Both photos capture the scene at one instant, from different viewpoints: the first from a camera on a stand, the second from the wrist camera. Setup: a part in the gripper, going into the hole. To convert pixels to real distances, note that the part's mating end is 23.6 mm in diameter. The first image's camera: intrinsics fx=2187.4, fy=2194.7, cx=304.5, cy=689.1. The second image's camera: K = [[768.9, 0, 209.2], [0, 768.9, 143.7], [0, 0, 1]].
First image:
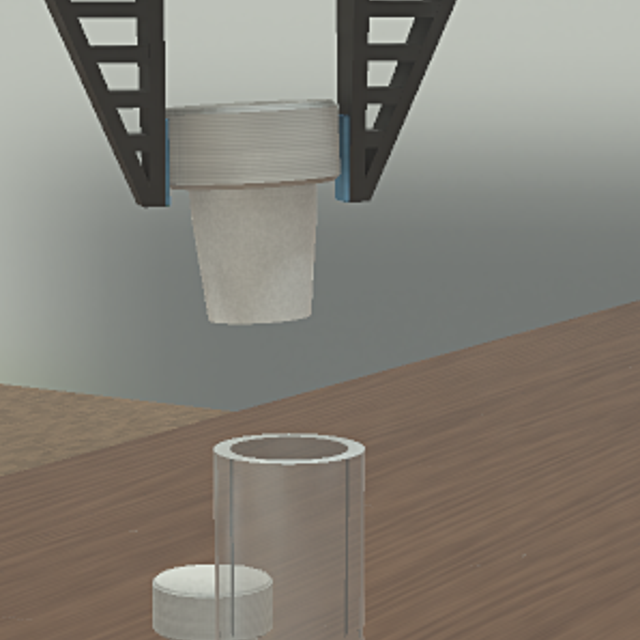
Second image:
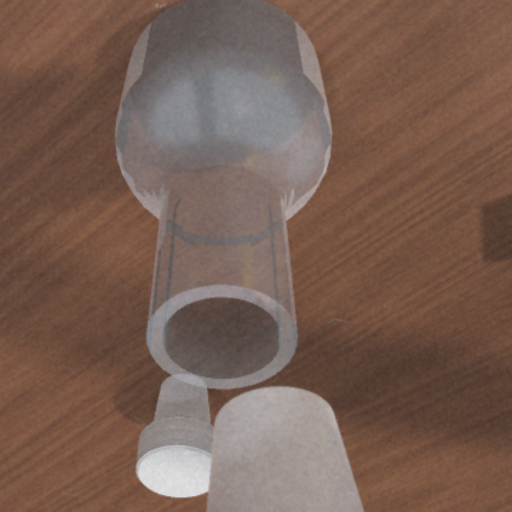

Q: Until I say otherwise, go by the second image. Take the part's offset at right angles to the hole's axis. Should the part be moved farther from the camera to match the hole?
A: Yes
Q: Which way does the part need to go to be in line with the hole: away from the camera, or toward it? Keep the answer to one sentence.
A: It needs to go away from the camera.
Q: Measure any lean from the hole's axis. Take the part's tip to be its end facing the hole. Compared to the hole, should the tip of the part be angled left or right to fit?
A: Right.
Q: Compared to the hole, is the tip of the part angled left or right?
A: Left.
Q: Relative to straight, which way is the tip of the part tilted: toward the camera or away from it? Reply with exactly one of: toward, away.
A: toward
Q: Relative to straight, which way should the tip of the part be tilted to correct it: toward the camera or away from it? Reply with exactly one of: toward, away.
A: away
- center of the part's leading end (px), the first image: (259, 317)
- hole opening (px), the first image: (289, 448)
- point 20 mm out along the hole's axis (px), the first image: (288, 347)
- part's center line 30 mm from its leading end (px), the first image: (250, 154)
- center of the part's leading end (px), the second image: (274, 424)
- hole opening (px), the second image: (221, 339)
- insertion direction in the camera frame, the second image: [0.02, -0.56, 0.83]
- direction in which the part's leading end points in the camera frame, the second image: [-0.02, -0.59, 0.81]
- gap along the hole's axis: 27.9 mm
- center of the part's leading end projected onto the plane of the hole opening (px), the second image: (267, 298)
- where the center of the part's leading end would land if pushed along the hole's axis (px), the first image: (260, 462)
